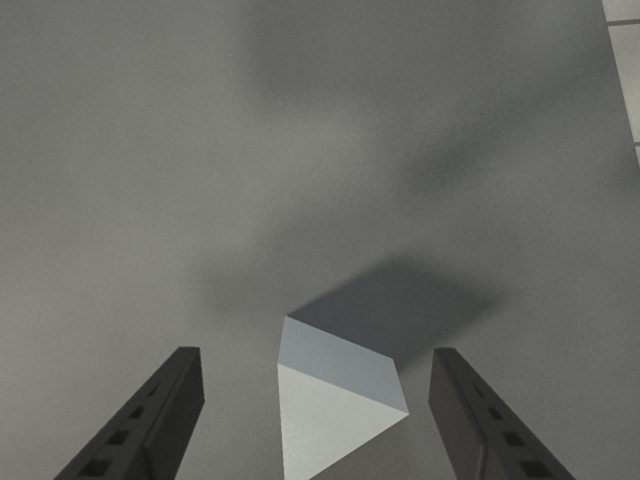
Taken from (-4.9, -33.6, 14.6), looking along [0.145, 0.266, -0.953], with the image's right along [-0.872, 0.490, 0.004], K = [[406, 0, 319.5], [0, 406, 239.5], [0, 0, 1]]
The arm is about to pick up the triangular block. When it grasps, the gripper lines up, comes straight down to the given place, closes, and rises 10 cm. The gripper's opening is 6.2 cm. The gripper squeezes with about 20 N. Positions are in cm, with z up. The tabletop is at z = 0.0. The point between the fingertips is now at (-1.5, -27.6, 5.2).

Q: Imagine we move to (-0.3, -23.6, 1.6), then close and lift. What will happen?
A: It's held firmly, and lifts cleanly.
